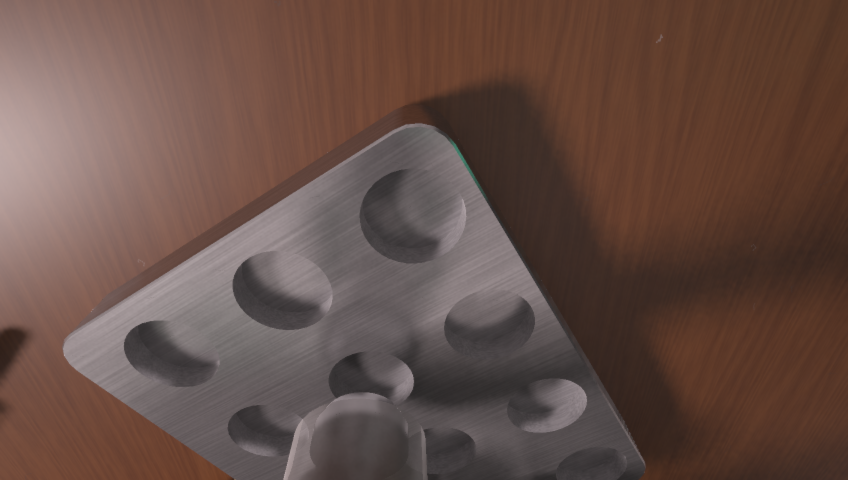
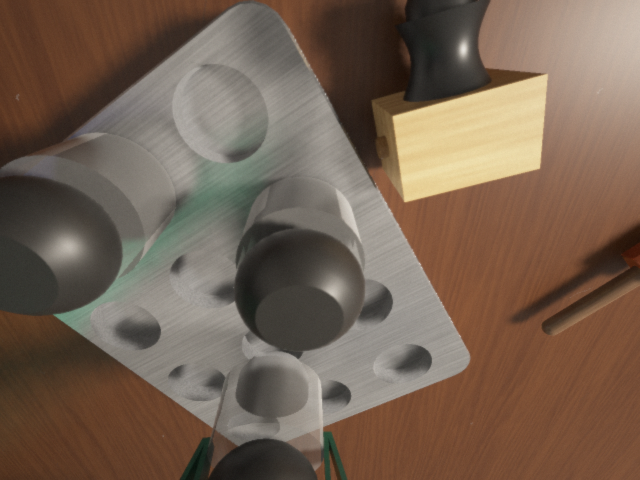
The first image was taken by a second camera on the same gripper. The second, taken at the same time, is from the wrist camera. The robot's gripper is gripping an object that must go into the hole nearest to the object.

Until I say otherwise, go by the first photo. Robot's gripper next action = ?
Shift the object 2 mm right and 1 mm towards the camera. Then guide it straight in.

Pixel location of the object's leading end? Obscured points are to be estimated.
[362, 418]

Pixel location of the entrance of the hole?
[371, 382]

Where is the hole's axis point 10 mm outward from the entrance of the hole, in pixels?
[369, 409]

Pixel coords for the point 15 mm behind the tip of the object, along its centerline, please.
[358, 467]

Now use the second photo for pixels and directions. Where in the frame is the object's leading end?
[274, 370]

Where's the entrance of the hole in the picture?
[273, 347]

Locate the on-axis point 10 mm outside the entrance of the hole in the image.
[271, 366]

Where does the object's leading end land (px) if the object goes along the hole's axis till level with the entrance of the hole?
[277, 345]

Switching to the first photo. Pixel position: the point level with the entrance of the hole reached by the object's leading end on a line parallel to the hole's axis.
[366, 384]
